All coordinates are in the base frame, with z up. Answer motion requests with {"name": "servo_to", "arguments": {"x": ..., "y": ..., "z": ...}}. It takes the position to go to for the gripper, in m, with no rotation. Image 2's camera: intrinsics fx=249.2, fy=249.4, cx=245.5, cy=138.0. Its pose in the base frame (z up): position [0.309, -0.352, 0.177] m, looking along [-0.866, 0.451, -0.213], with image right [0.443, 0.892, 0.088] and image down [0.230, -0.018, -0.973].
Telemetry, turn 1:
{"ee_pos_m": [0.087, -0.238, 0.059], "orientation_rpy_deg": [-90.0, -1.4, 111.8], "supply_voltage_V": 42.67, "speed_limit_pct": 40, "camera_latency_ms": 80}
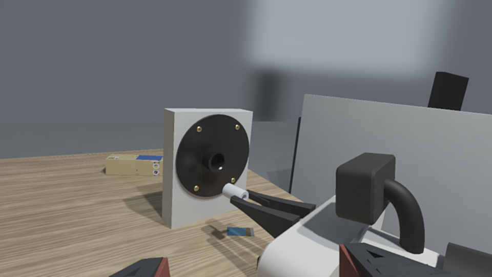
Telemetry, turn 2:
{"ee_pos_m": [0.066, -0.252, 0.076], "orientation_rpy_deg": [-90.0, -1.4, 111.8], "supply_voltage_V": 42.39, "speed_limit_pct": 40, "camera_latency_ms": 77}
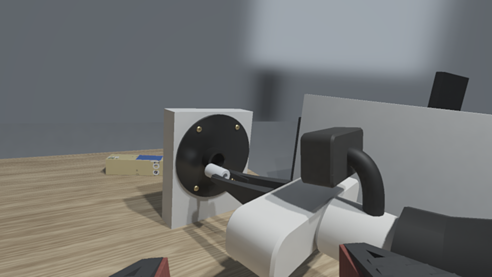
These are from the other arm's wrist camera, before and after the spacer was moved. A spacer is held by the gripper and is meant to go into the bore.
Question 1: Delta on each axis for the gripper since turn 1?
[-0.021, -0.014, 0.017]

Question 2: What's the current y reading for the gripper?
-0.252

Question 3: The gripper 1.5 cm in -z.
{"name": "servo_to", "arguments": {"x": 0.066, "y": -0.252, "z": 0.061}}
